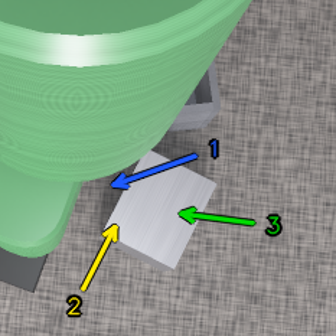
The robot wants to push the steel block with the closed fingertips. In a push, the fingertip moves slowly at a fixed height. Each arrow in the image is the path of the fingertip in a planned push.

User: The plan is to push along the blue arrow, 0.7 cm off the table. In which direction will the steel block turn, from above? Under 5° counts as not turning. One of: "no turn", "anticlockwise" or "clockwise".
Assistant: anticlockwise
